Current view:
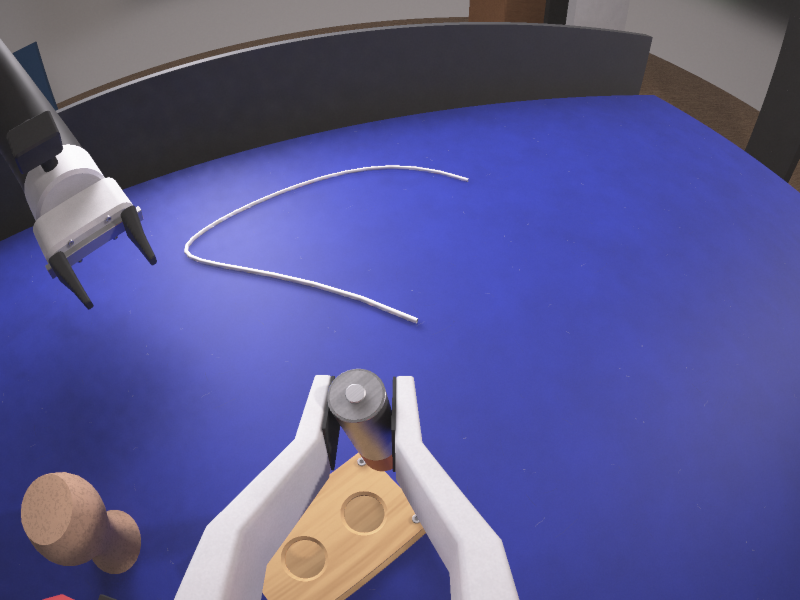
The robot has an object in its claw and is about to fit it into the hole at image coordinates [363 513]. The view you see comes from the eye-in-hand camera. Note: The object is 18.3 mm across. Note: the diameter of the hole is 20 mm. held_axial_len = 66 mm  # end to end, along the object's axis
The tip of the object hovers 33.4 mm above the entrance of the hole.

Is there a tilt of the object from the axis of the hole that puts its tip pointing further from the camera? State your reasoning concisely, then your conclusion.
If it were straight, the object would be seen about 22° from end-on
It's seen about 17° from end-on
Its upper end leans 22 - 17 = 5° nearer to the camera, so its tip points further from the camera
Answer: Yes
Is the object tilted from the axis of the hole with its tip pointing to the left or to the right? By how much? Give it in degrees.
Right, 6°
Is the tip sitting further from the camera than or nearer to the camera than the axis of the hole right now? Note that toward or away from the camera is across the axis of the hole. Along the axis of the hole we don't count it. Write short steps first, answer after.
Tip at (383, 451), hole at (363, 513)
Gap along the axis ≈ 33.4 mm
Pushed straight in, it lands at (385, 475)
Its miss has a component of 32.7 px further from the camera
Scale that way ≈ 1.86 px/mm
Offset = 32.7 / 1.86 = 17.6 mm
Answer: Further
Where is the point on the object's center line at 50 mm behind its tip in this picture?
(364, 412)
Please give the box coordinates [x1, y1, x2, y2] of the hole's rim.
[343, 494, 384, 532]
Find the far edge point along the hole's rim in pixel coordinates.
(360, 494)
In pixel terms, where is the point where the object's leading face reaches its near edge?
(387, 470)
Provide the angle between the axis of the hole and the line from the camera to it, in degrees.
14°
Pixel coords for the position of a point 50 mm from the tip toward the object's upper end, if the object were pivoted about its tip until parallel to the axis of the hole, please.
(376, 397)
